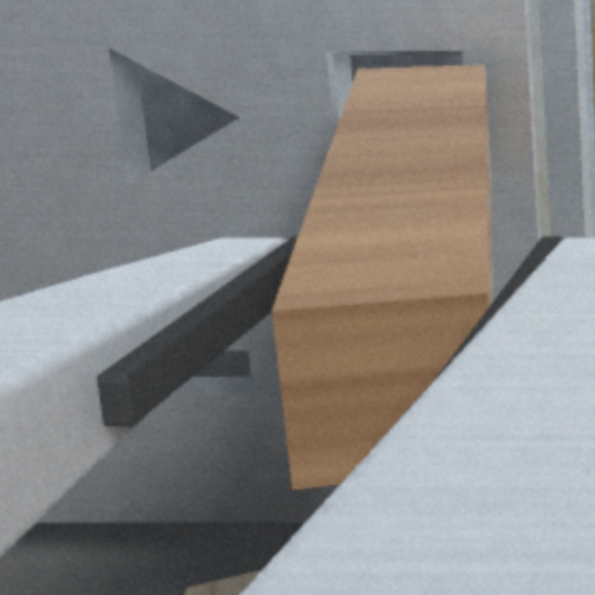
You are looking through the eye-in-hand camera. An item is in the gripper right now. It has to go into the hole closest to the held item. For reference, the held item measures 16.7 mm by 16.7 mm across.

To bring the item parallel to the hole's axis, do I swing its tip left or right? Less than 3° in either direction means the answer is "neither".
right
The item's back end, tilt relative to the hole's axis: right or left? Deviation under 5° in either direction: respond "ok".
right
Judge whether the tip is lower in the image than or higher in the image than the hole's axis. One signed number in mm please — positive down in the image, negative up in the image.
-0.2
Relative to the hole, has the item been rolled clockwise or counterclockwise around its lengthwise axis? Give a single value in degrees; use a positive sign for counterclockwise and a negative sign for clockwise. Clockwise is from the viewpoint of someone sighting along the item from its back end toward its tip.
-1
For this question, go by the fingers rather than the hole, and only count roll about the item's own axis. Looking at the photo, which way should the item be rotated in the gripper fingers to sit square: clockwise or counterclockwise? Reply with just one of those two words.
counterclockwise
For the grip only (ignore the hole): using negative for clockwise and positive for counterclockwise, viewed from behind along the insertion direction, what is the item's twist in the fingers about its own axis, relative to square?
-2°
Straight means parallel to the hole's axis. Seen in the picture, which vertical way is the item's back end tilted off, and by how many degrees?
Down, 6°
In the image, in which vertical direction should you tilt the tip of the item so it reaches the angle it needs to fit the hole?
Down
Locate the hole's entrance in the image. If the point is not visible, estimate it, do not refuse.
(399, 117)
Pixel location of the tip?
(426, 124)
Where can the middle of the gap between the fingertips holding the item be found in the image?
(429, 255)
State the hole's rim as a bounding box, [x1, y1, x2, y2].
[331, 55, 465, 177]
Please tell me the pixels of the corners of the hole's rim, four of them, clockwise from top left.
(331, 55), (457, 55), (465, 177), (342, 177)
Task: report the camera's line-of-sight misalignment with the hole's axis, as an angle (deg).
23°
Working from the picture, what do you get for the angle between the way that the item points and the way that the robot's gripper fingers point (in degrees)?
16°
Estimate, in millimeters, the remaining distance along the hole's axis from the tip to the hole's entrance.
5.4 mm
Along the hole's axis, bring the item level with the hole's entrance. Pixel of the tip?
(438, 116)
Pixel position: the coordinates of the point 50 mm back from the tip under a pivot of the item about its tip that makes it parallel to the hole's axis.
(263, 233)
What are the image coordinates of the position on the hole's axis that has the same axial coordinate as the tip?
(386, 125)
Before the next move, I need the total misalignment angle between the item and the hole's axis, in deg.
16°
